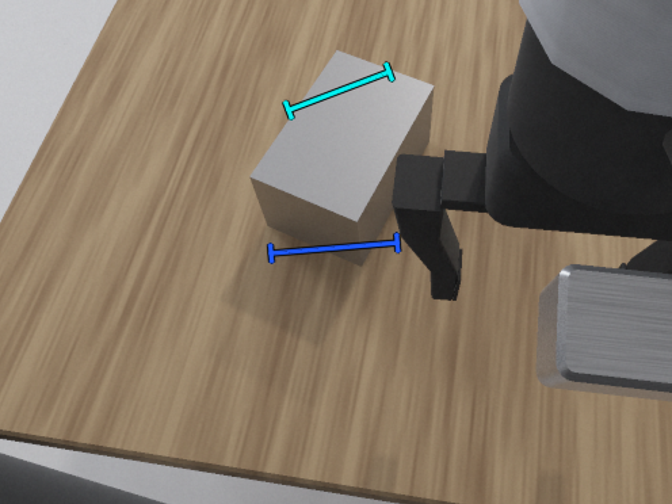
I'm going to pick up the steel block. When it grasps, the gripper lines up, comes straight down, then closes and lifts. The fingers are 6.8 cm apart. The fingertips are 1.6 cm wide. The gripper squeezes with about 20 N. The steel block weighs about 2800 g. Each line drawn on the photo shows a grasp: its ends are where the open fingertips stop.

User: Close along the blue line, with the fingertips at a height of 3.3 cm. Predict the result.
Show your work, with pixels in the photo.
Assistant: Open fingertips: (271, 253) and (397, 242)
Way in: clear.
The fingers overlap it by 2.3 cm from their tips.
They meet a corner or a slope.
That's too steep for friction to hold.
Answer: It slips out of the fingers as they lift.
